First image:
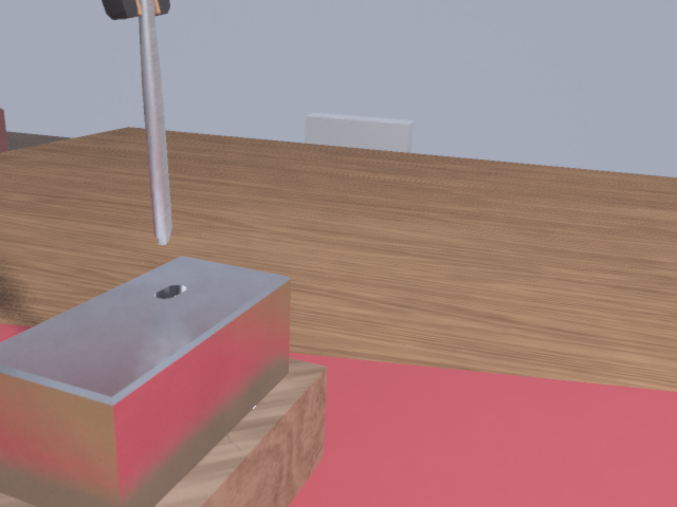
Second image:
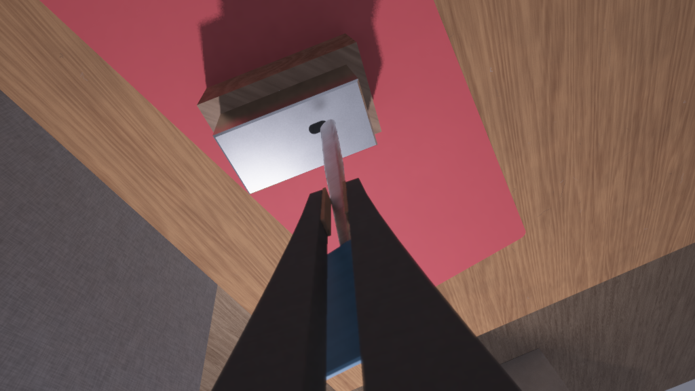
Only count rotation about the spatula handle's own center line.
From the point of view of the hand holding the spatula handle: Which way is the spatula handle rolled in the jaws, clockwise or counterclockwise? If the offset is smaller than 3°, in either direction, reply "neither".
counterclockwise

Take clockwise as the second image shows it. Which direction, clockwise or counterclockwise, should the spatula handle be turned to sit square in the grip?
clockwise

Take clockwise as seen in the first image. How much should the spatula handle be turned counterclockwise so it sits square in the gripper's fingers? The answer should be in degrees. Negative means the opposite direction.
-20
